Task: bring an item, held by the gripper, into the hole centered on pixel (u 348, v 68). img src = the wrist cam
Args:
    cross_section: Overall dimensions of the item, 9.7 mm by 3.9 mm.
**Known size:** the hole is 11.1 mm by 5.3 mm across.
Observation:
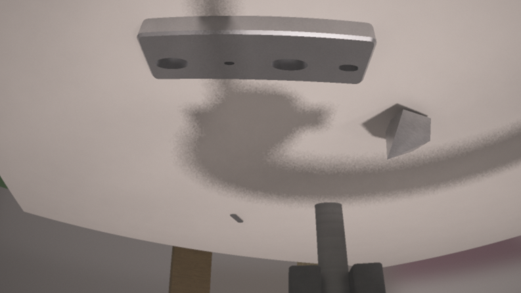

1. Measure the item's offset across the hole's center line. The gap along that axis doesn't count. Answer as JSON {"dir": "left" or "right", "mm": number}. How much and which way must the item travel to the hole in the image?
{"dir": "right", "mm": 13.2}

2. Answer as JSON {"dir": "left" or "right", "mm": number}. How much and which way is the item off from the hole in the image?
{"dir": "left", "mm": 13.2}

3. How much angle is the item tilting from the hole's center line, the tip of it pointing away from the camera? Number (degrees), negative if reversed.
+13

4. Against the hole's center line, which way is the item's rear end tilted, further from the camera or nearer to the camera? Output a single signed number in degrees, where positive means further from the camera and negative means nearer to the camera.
-13

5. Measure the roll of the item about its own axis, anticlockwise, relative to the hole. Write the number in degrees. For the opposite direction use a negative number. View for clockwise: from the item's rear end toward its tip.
+3

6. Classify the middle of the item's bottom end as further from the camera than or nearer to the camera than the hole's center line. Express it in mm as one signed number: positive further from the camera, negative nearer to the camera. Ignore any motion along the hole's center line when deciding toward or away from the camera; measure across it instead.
-20.4

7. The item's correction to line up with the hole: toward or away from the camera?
Away
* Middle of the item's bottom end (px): (328, 205)
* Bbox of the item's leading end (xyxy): [314, 202, 341, 207]
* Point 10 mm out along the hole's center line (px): (350, 83)
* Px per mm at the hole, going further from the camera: 1.2
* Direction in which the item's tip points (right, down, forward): [0.00, -0.76, 0.65]

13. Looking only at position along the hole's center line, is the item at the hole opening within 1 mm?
No
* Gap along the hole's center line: 78.0 mm
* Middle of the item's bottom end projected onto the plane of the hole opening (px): (319, 43)
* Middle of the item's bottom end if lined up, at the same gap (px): (363, 217)
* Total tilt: 14°
